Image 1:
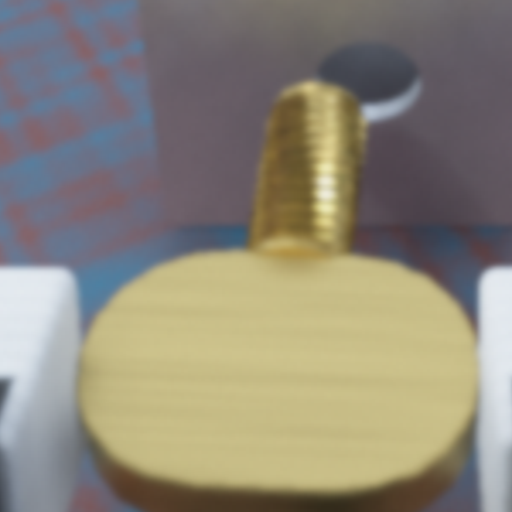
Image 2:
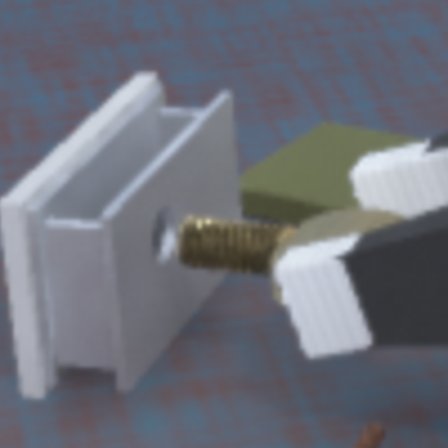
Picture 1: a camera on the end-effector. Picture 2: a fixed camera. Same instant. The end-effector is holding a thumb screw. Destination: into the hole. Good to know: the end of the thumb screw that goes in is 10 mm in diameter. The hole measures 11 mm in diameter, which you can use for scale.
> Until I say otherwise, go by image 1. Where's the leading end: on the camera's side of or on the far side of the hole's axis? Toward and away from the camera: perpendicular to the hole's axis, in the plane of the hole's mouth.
Camera's side
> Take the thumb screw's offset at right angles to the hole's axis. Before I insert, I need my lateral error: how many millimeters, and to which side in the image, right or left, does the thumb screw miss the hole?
5 mm, left
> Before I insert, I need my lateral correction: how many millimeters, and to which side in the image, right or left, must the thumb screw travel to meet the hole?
5 mm, right
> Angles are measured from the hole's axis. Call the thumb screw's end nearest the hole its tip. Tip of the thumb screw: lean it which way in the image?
Left
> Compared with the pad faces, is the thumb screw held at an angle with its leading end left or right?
Right
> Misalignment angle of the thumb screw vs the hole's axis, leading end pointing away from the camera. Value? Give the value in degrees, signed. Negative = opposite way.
-0.2
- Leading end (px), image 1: [318, 117]
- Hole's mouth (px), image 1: [368, 81]
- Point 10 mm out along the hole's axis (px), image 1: [366, 149]
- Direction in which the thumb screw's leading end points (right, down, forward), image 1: [0.05, -0.60, 0.80]
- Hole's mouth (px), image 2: [164, 234]
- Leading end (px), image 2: [187, 241]
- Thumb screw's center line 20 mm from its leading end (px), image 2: [285, 252]
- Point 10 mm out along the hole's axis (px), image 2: [213, 238]
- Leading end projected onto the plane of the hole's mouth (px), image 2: [153, 238]
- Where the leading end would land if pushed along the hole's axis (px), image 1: [321, 72]
